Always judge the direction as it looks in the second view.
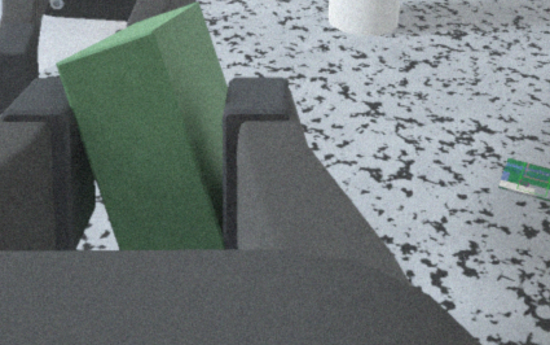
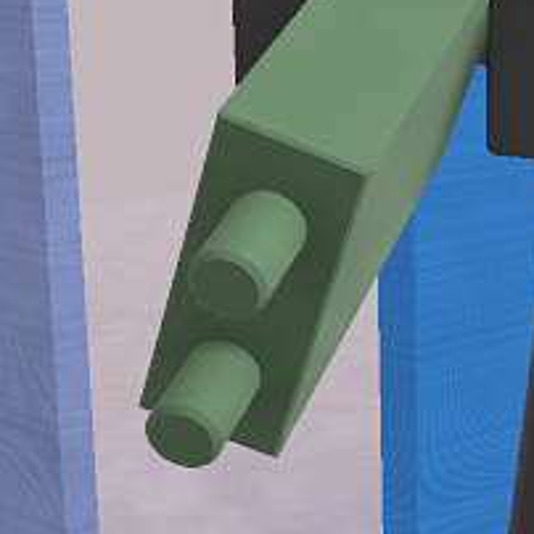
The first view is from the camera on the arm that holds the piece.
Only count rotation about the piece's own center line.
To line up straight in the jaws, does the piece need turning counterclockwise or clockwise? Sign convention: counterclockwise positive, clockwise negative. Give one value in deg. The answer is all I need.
19
